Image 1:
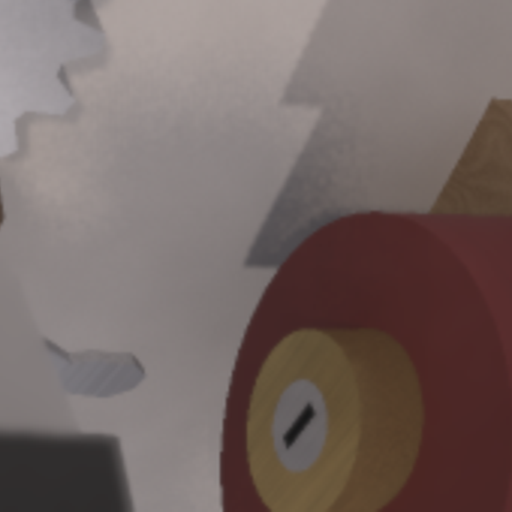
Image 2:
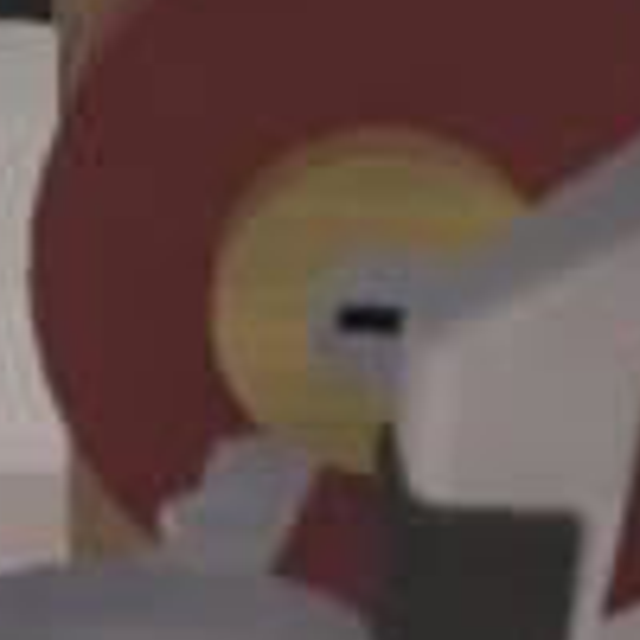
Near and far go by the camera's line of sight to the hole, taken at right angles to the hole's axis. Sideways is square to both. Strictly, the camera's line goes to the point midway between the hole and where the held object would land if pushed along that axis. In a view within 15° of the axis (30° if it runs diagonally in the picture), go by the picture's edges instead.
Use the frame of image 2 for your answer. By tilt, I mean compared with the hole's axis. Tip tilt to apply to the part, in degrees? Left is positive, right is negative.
+10°
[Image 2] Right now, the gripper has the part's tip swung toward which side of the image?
Right
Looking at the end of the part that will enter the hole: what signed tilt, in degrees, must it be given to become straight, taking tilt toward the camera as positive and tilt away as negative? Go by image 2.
5°
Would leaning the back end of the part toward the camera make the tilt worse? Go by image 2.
Yes
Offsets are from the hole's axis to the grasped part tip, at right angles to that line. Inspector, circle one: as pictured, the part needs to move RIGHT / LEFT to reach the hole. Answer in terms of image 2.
Right
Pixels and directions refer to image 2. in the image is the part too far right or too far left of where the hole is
too far left
